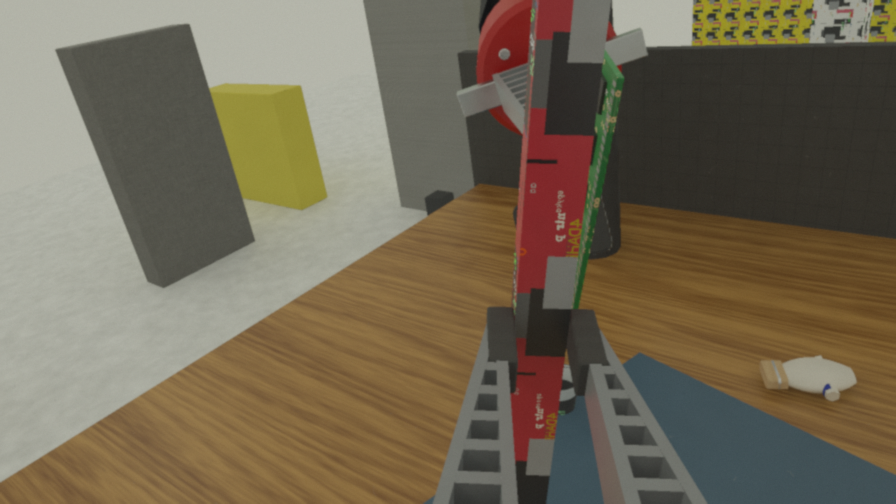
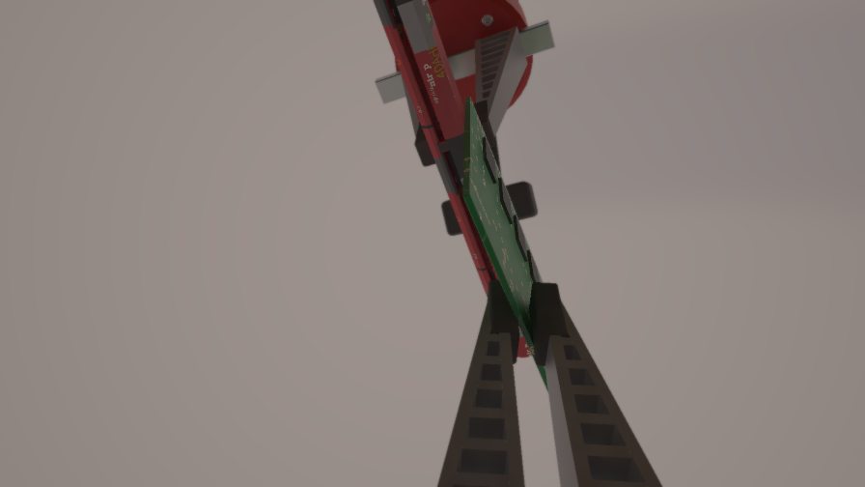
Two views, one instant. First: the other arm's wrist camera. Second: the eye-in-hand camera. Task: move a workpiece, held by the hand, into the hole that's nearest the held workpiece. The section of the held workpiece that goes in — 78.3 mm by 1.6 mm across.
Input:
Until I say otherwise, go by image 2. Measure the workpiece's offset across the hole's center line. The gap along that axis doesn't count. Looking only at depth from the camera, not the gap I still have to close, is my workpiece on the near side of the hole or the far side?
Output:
It's on the near side.
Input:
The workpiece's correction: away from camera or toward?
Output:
Away from the camera.
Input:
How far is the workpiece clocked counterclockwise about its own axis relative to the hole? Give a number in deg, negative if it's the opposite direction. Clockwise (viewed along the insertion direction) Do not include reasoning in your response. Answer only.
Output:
3
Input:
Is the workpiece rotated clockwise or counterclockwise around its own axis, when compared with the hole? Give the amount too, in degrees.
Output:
Counterclockwise, 3°
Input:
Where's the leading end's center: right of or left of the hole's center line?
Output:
Right
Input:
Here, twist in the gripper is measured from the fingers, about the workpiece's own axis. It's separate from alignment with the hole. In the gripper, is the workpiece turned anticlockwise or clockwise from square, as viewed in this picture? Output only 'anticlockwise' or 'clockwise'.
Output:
anticlockwise
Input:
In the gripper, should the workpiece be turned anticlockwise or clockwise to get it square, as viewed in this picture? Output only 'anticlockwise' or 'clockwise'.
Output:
clockwise
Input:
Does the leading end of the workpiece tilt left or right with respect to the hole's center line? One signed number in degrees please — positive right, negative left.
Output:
-1
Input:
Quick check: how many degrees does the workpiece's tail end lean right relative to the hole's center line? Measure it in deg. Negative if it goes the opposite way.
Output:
1
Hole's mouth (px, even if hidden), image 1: (540, 172)
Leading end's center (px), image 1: (591, 226)
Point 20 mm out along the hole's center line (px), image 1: (534, 142)
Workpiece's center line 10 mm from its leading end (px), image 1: (587, 209)
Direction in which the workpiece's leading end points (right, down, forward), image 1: [-0.06, 0.50, -0.86]
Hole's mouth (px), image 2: (481, 248)
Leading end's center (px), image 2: (509, 204)
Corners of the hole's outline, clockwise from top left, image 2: (444, 156), (450, 154), (513, 326), (508, 327)
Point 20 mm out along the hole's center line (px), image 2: (481, 280)
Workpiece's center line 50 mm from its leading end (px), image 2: (520, 294)
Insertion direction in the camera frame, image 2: [0.07, -0.53, 0.84]
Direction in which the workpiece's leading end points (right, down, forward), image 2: [0.05, -0.53, 0.85]
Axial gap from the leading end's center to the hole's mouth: 7.1 mm
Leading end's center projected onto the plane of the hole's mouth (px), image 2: (509, 194)
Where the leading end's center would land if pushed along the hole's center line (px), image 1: (596, 239)
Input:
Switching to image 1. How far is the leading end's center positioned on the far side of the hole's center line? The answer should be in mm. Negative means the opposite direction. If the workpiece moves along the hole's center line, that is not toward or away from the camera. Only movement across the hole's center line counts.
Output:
22.1
